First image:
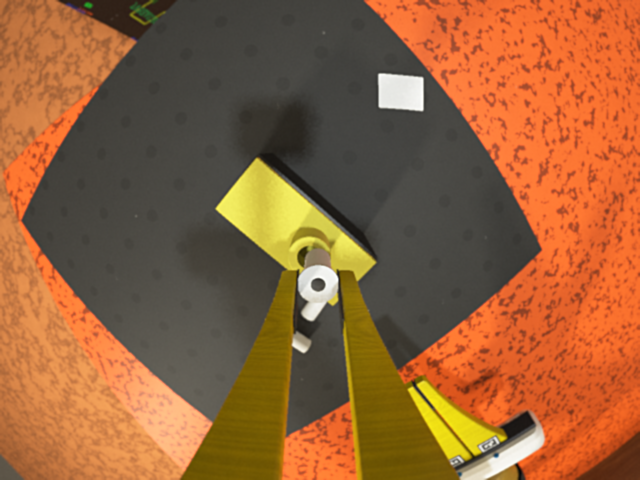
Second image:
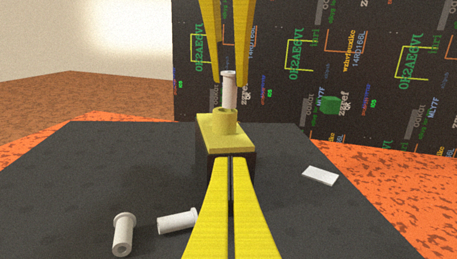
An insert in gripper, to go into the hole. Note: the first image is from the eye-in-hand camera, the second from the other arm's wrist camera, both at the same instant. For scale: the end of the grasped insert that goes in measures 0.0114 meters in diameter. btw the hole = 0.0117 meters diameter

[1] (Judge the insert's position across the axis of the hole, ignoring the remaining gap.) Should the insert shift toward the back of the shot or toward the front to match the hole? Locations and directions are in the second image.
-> Toward the back
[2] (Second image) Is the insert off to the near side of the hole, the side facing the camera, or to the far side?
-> near
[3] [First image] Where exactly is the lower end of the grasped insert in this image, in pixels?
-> (317, 260)
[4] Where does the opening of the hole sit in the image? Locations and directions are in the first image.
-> (309, 257)
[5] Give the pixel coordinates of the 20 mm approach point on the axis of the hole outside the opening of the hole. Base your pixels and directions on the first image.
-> (308, 273)
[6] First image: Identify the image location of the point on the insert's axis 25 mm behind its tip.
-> (318, 282)
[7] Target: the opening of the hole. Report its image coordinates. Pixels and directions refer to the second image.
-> (225, 109)
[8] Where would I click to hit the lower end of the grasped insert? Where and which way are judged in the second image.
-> (229, 106)
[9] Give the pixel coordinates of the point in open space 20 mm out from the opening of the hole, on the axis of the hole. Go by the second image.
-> (226, 85)
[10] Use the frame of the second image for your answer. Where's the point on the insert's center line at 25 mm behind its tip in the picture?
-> (230, 75)
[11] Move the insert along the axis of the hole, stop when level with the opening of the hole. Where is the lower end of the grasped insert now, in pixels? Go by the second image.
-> (228, 110)
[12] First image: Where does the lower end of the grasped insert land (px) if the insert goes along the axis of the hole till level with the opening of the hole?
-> (317, 257)
